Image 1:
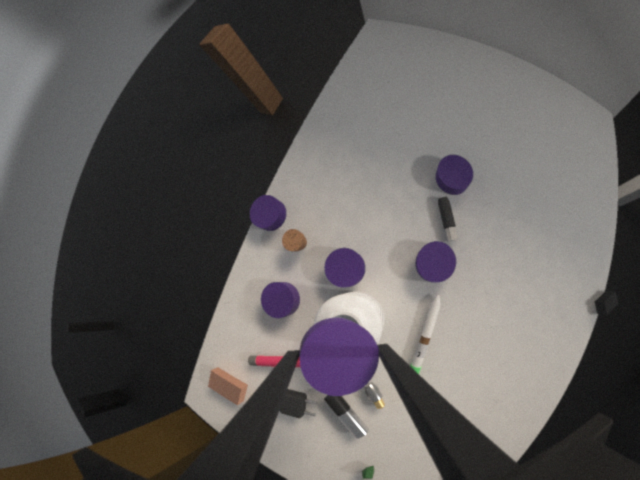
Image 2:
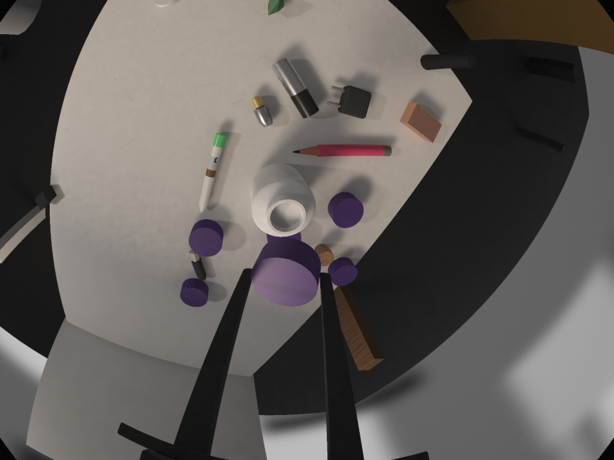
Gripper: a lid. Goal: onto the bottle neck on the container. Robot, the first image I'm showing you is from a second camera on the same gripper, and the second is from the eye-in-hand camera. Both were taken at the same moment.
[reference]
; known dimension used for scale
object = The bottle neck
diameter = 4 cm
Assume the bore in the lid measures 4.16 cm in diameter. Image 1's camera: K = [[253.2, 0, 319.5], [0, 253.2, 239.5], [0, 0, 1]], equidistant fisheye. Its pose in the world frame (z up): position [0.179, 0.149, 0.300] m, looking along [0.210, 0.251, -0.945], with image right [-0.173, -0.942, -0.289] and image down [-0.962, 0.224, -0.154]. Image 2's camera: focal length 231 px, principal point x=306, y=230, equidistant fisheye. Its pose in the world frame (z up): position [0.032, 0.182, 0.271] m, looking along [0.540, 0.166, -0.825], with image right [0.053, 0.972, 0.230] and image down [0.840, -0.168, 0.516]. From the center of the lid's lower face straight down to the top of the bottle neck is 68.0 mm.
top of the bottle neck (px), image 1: x=343, y=332
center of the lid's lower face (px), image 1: x=334, y=351
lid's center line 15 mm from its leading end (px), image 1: x=338, y=357
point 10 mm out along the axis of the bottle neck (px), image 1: x=340, y=334
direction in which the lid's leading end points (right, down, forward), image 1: [-0.09, 0.21, 0.97]
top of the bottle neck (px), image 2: x=286, y=217
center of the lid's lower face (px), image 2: x=290, y=263
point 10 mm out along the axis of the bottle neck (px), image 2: x=288, y=222
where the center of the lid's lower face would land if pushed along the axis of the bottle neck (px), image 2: x=278, y=218
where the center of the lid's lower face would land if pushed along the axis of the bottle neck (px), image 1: x=352, y=331
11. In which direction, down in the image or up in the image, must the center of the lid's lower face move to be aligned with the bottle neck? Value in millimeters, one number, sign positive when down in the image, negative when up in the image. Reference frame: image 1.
+1.0
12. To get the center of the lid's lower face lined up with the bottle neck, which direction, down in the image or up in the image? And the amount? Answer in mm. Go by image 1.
1.0 mm down
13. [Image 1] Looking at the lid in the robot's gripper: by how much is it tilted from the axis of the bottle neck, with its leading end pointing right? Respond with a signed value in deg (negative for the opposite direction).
-22
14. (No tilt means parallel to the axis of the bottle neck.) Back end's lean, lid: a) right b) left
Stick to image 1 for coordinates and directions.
a
